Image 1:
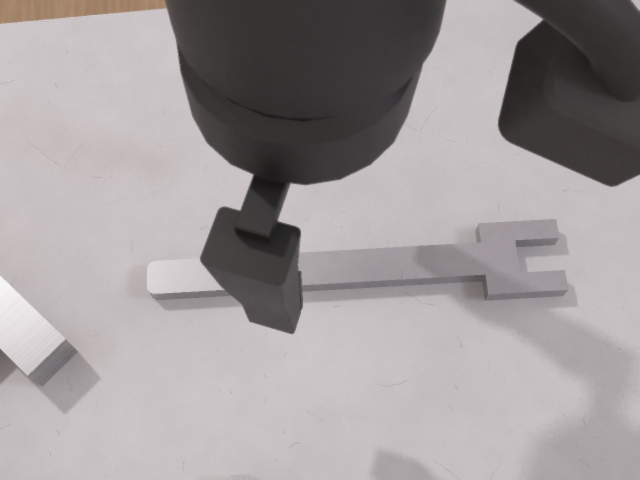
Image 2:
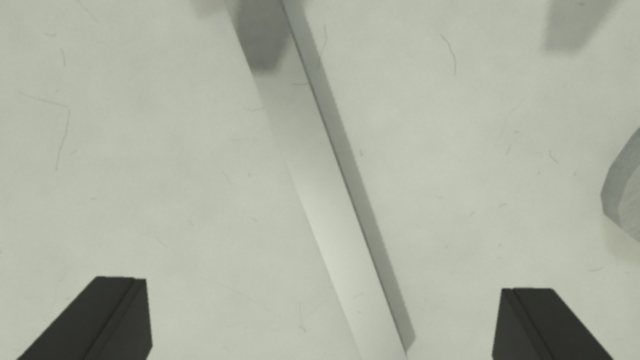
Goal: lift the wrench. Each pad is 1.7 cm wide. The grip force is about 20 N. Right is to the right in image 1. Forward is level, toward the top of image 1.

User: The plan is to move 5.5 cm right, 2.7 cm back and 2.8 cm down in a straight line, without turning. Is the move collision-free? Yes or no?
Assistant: Yes
